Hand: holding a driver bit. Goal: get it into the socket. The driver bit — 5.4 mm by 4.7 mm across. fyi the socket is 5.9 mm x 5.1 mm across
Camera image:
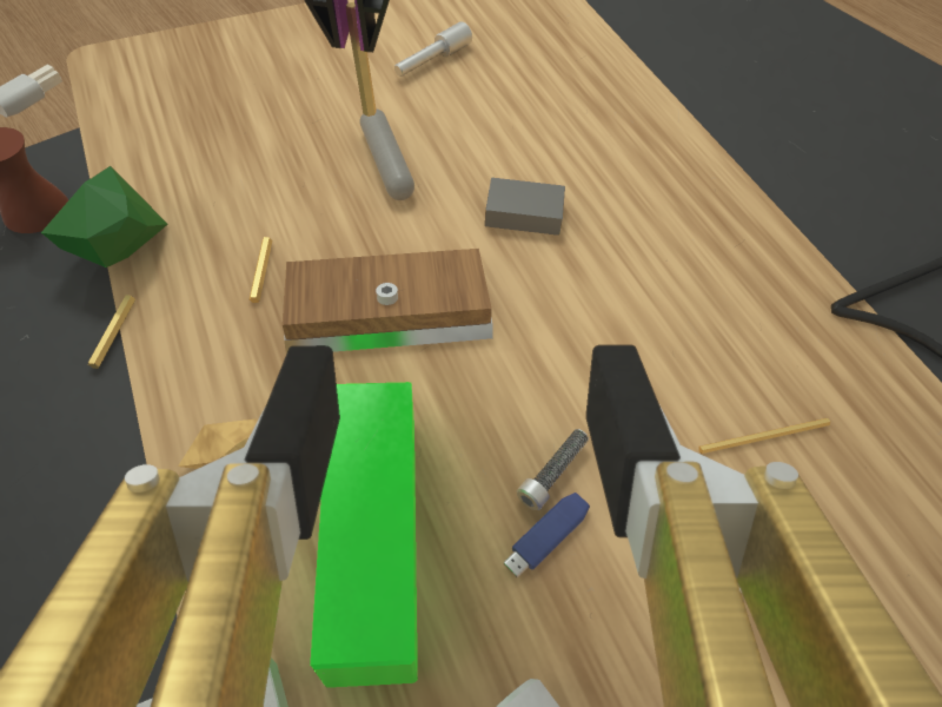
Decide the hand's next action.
Tilt the driver bit's back end 3 degrees right, pivoting on its leading end. Twist it 14 degrees counterclockwise, as seen from its back end. Shift the driver bit 4.7 mm to the near side. Then push it straight in.
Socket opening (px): [386, 289]
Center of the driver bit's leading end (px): [369, 113]
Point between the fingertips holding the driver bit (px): [356, 38]
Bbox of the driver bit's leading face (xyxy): [363, 110, 376, 116]
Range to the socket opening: 34.8 cm
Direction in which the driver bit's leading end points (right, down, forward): [0.05, 0.69, 0.72]
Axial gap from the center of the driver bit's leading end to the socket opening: 88.3 mm
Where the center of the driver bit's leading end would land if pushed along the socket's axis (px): [386, 283]
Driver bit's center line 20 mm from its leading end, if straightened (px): [365, 63]
